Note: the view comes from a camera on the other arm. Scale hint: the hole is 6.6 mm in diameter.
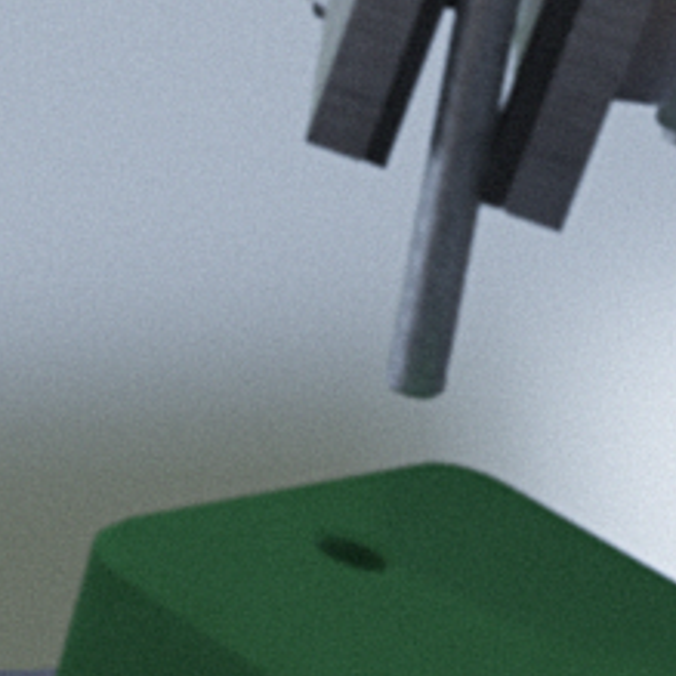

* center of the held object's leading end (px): (413, 390)
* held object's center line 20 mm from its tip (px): (453, 185)
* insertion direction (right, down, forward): [-0.22, 0.94, 0.26]
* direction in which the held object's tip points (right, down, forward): [-0.12, 0.96, 0.25]
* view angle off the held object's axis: 70°
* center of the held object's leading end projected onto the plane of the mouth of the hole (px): (378, 503)
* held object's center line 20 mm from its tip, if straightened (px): (474, 190)
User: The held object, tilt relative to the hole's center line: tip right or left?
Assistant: right
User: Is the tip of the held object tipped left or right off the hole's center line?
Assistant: right
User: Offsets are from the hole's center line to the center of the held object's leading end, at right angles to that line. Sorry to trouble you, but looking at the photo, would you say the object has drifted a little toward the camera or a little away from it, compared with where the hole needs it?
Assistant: away
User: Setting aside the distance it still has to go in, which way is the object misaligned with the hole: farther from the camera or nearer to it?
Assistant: Farther
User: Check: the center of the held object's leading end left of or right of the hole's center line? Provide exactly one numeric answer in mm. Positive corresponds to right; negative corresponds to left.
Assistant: 1
